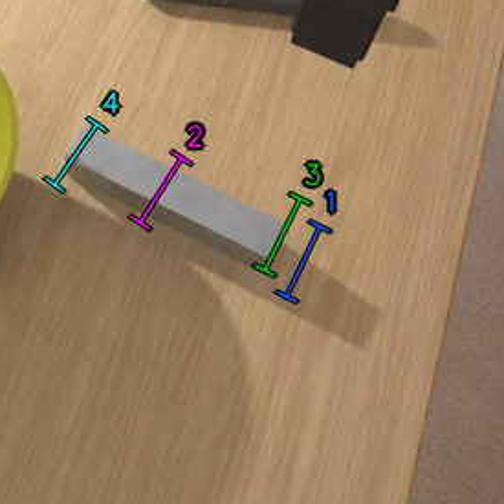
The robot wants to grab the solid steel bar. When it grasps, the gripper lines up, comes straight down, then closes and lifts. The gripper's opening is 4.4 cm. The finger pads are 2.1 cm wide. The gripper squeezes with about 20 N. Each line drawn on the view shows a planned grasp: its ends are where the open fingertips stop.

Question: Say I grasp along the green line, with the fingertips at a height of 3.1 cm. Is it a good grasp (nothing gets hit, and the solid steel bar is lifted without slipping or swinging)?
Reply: No
